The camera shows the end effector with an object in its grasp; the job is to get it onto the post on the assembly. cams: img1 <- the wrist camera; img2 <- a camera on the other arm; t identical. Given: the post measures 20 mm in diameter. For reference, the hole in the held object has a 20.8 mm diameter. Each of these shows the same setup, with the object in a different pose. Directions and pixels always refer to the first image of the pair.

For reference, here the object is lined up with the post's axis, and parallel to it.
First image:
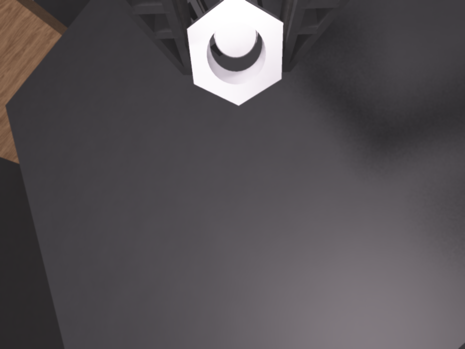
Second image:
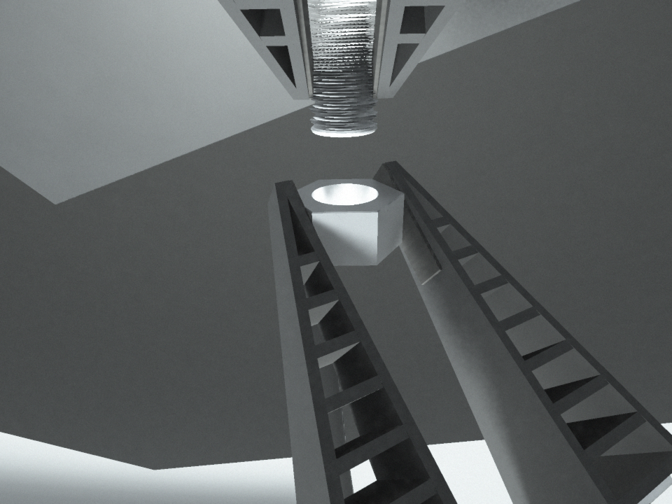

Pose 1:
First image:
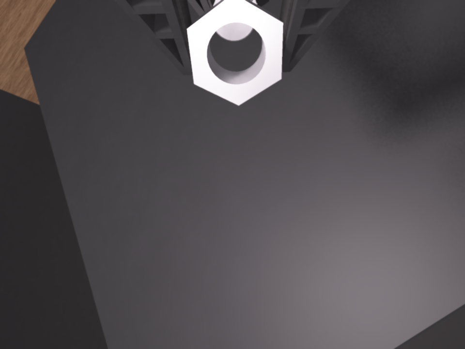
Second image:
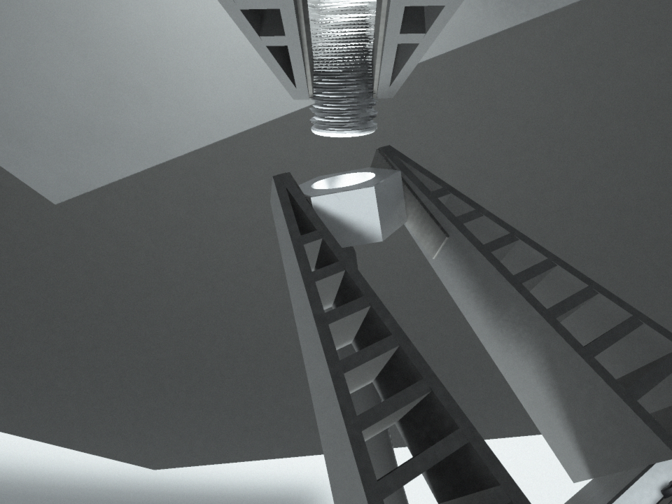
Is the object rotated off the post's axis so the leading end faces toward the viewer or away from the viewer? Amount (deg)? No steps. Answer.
11° away
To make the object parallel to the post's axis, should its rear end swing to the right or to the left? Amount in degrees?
2° left
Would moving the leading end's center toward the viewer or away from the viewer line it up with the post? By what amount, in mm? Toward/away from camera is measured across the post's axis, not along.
4 mm toward
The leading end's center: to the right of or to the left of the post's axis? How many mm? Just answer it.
3 mm right
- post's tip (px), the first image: [233, 18]

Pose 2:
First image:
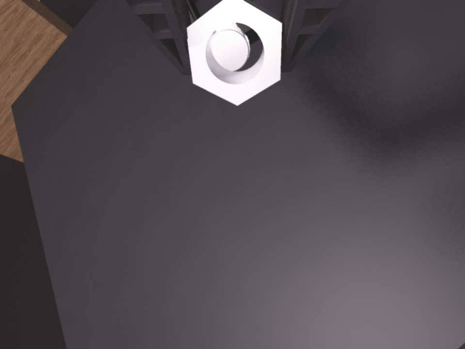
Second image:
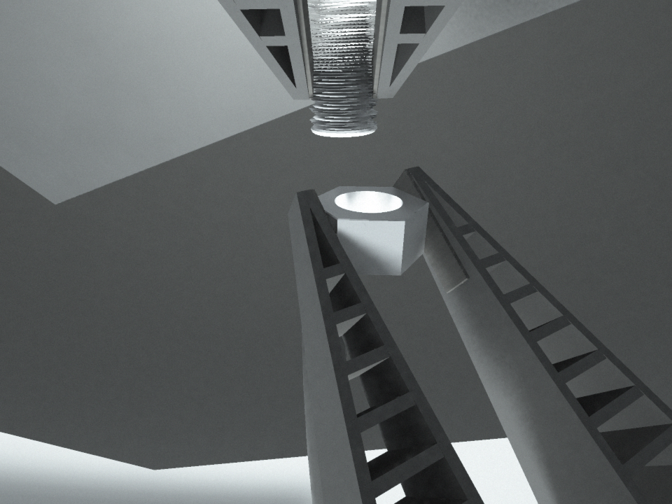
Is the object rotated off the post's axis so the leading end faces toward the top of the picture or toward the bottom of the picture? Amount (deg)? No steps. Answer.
0°
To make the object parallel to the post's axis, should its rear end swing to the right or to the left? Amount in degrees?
2° right
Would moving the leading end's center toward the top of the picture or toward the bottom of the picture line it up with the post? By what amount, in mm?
7 mm down
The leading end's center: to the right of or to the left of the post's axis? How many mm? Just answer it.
4 mm right
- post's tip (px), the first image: [228, 51]

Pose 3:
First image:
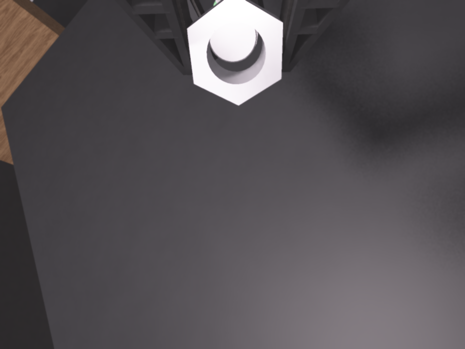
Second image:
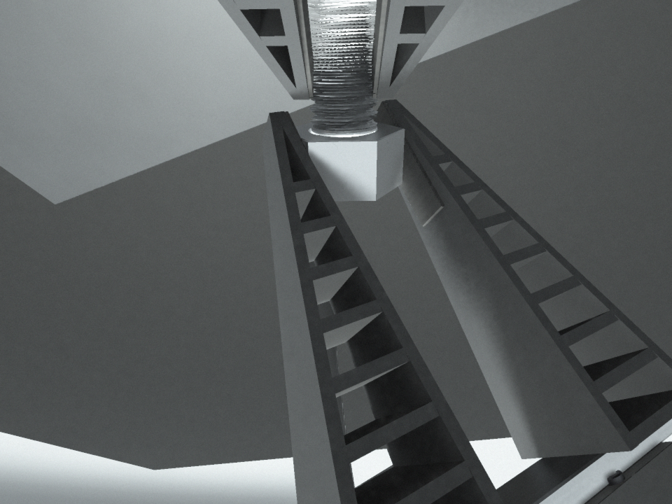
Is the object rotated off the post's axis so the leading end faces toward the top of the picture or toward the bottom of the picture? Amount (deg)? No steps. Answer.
0°
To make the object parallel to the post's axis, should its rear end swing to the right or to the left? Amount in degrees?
0°
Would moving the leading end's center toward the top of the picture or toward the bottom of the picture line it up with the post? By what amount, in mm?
3 mm up
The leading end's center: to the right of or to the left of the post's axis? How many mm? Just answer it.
1 mm right
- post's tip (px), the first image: [232, 37]

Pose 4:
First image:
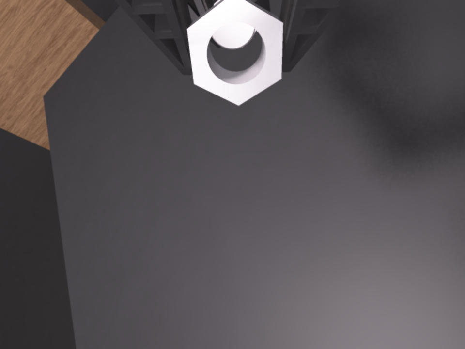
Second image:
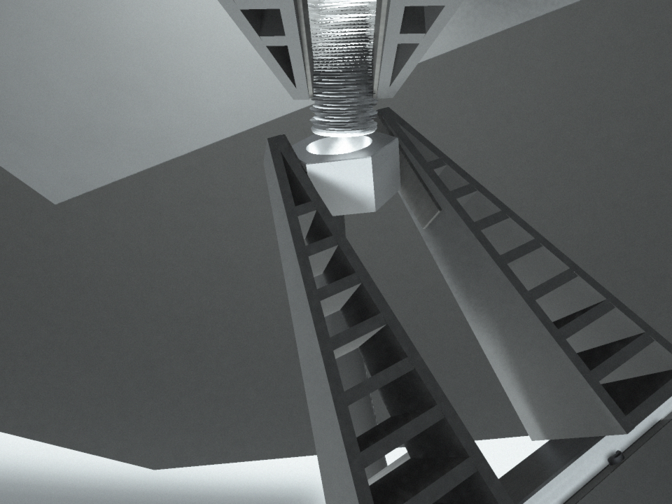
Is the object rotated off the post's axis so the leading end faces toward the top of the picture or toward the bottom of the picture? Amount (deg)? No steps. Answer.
0°
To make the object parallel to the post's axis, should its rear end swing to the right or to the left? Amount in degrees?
6° left
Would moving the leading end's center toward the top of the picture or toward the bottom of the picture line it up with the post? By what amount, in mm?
7 mm up
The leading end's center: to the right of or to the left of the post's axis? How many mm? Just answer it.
2 mm right
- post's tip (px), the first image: [231, 24]

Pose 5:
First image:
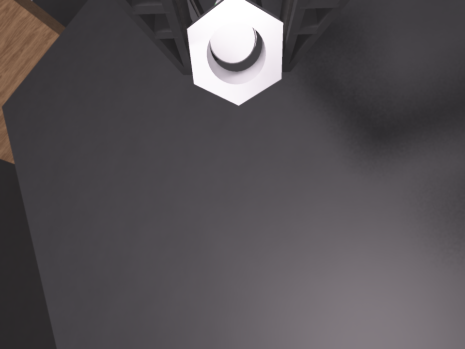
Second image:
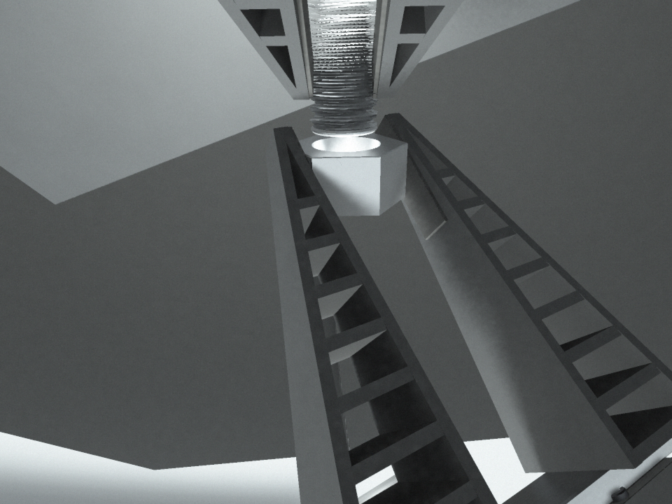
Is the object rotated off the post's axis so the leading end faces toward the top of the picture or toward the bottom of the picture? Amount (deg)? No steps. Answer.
0°
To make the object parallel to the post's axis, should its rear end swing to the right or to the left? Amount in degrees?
0°
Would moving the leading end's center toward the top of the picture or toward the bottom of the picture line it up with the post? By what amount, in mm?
1 mm up
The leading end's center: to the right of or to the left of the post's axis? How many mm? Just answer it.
1 mm right
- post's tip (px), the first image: [232, 39]
